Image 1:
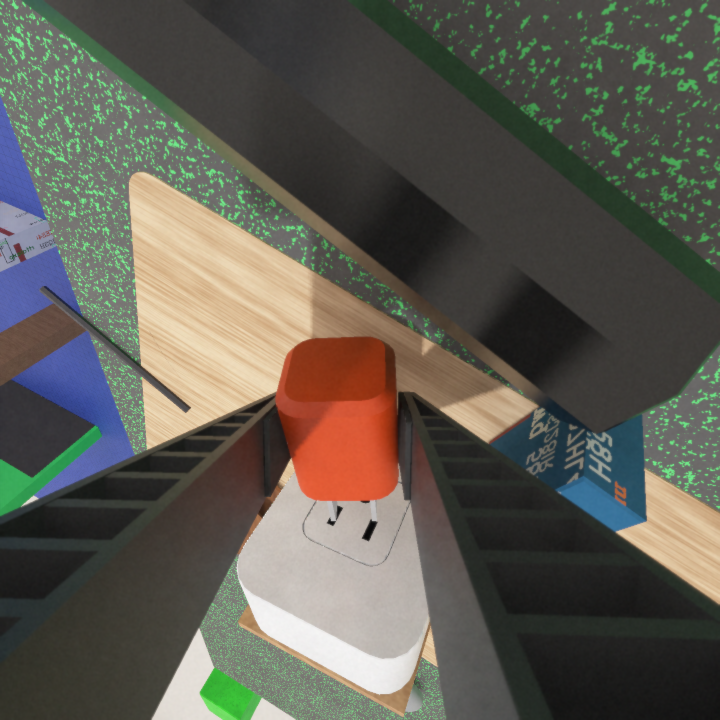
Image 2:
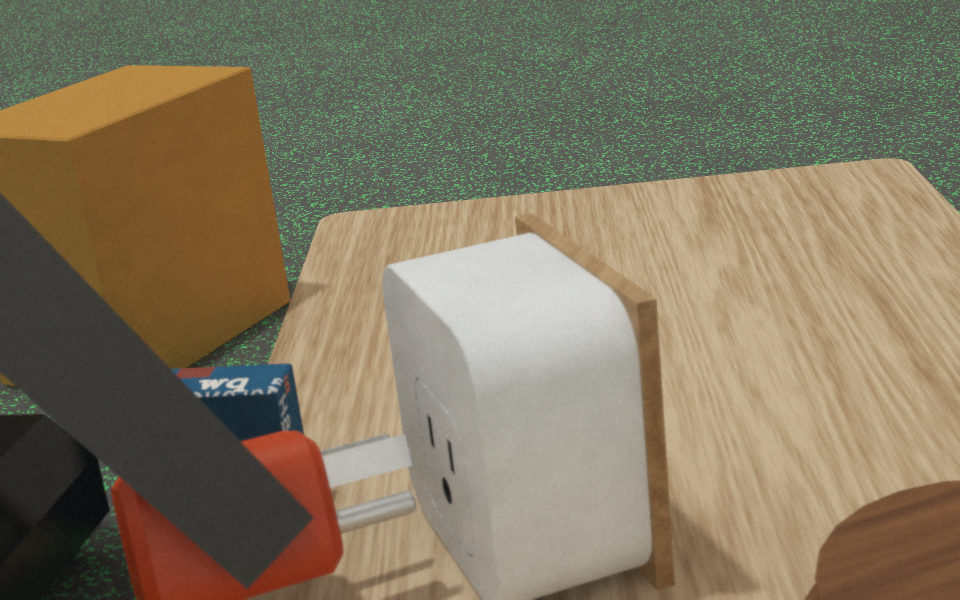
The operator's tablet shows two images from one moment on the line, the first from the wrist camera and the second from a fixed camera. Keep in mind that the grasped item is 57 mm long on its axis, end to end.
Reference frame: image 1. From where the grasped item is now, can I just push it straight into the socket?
No. Swing the grasped item's rear end 4 degrees right, pivoting on its tip. Twist it 23 degrees clockwise, as seen from its rear end. Move the grasped item 1 mm right and 1 mm away from the camera. Then push it straight in.
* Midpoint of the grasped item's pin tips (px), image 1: (355,497)
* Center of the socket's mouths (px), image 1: (358,509)
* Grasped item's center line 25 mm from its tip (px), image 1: (348,449)
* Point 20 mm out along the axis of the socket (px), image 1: (357,474)
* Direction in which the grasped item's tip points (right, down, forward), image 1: [0.07, 0.76, 0.64]
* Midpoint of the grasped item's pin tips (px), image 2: (406,473)
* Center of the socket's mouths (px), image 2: (443,465)
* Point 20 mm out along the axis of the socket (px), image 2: (350,491)
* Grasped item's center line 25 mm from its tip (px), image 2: (288,505)
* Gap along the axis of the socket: 8 mm
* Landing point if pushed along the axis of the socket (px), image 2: (444,462)
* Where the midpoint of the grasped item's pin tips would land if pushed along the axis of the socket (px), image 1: (355,511)
